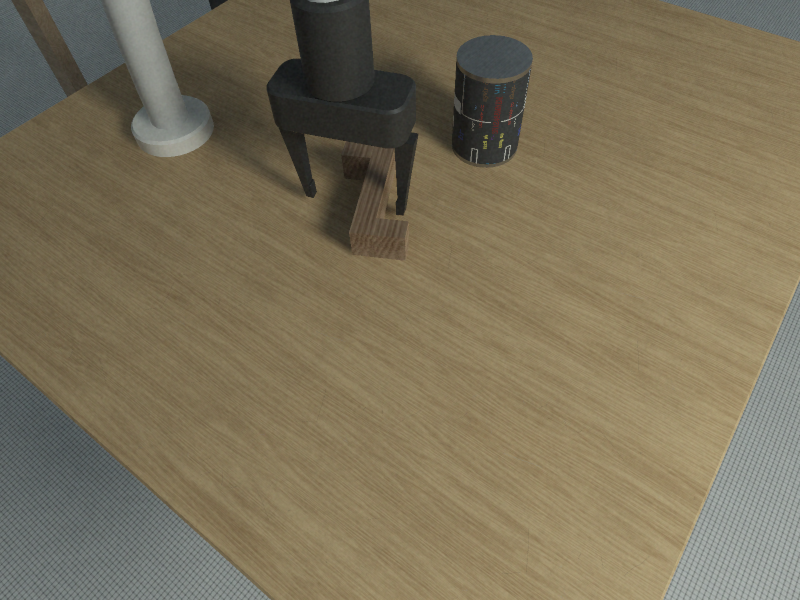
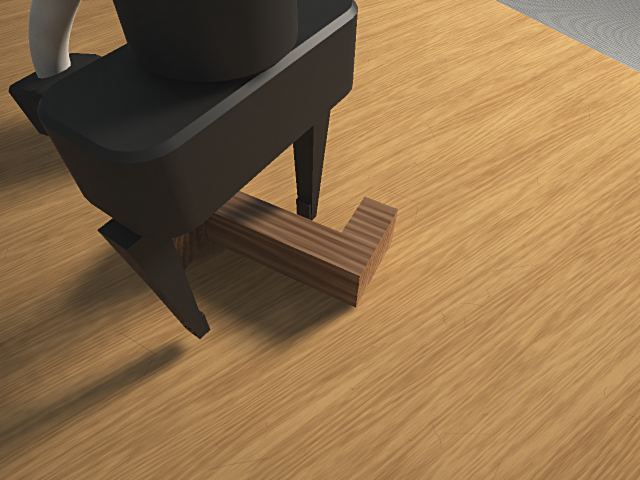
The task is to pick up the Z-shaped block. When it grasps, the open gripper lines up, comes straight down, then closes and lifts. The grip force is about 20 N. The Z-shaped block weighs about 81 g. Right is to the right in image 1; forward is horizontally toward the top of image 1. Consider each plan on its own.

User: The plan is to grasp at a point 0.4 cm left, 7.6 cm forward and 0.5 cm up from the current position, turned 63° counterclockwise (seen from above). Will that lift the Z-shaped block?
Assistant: No

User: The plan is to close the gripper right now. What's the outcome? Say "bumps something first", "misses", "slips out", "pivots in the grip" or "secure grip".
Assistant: secure grip

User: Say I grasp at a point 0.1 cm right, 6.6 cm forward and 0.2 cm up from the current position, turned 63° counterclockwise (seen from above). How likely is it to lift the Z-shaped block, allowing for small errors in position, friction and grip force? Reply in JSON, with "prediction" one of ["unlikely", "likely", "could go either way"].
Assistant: {"prediction": "could go either way"}

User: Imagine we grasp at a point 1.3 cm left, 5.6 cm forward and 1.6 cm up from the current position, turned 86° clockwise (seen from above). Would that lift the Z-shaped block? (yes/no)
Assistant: yes

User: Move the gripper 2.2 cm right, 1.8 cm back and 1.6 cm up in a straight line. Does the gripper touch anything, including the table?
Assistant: No

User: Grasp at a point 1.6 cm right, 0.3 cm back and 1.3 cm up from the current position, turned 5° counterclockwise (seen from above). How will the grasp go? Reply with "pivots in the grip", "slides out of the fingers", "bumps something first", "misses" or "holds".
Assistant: holds

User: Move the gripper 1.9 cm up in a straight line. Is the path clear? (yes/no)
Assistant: yes

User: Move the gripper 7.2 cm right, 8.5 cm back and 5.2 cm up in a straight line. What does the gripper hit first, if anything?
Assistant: Nothing

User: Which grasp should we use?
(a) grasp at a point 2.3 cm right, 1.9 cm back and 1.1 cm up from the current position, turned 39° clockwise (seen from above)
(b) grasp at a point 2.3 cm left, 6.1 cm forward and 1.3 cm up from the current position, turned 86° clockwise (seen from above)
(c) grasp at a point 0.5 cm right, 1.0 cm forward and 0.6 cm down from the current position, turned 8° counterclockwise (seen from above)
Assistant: (c)

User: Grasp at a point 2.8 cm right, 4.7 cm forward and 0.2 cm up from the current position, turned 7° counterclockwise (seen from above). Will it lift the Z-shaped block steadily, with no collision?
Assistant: Yes.
